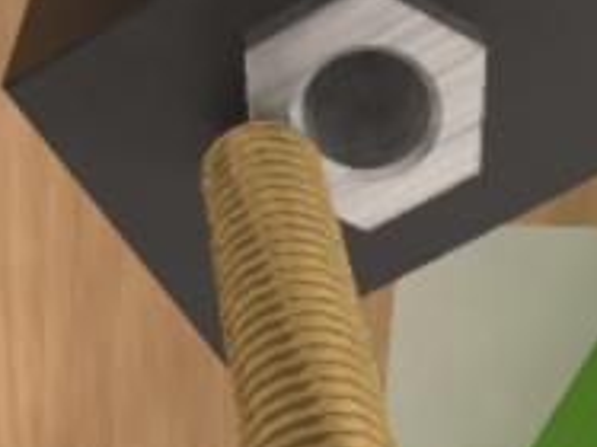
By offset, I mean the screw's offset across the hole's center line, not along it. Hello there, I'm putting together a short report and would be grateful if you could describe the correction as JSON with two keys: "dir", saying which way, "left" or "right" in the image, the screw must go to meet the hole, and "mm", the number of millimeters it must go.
{"dir": "right", "mm": 10.3}

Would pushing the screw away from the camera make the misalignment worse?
Yes

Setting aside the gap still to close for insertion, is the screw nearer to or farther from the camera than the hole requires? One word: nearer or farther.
farther

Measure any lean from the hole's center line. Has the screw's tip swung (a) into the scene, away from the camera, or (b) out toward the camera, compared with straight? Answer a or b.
b

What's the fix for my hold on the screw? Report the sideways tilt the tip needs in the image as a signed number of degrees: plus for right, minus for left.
6.0°
